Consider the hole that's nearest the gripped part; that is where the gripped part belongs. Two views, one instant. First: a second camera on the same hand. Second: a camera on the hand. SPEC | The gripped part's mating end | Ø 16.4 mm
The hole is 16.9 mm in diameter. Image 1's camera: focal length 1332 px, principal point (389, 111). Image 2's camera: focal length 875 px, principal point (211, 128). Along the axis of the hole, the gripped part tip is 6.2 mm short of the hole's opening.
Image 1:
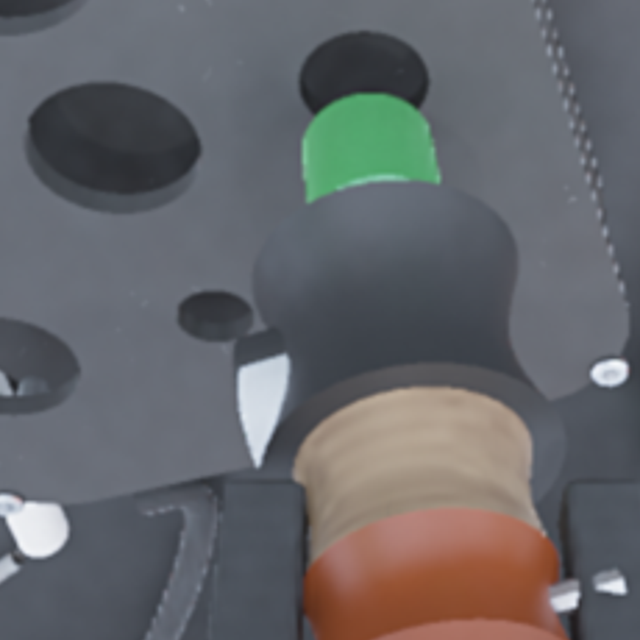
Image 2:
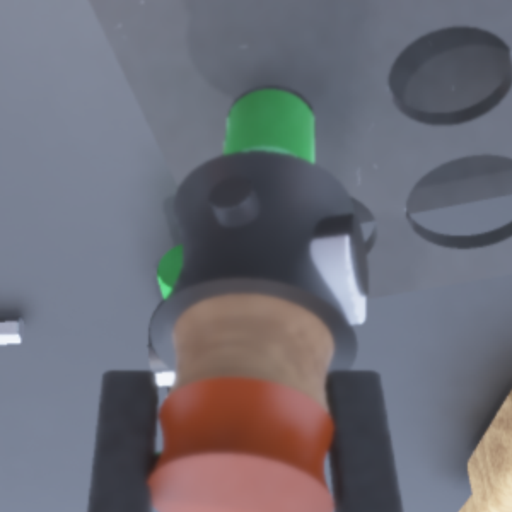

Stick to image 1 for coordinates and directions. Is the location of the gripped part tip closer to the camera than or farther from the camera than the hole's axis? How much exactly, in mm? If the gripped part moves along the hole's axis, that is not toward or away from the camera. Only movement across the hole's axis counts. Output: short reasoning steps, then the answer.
Image 1: tip at (366, 142), hole at (364, 83)
Image 2: tip at (271, 121), hole at (270, 118)
Let g be the gap along the axis, d the offset away from image 1's camera, and s the offset to the right in image 1
s ≈ 0.2 mm
In image 1 it looks 7.4 mm out along the axis: 0.63 g + 0.78 d = 7.4
In image 2 it looks 0.5 mm out along the axis: 0.65 g - 0.76 d - 0.05 s = 0.5
Solving: g = 6.1 mm, d = 4.6 mm
Final answer: farther, 4.6 mm
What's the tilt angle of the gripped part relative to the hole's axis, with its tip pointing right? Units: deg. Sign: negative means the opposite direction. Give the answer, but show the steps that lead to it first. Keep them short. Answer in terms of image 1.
Tip at (366, 142)
50 mm back along its center line: (414, 468)
If it were straight, that would be at (374, 476)
The difference has a component of 40.1 px right
At about 10.15 px/mm, that's 40.1 / 10.15 = 4.0 mm
Its back end leans asin(4.0 / 50) = 5° that way, so its tip points left
Final answer: -5
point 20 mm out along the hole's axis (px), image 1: (366, 190)
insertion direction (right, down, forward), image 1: [-0.03, -0.64, 0.77]
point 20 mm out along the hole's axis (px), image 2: (273, 190)
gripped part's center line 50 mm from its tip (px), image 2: (252, 346)
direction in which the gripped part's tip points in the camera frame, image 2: [0.11, -0.66, 0.74]
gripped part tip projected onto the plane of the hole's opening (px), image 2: (270, 100)
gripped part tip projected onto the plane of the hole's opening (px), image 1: (365, 110)
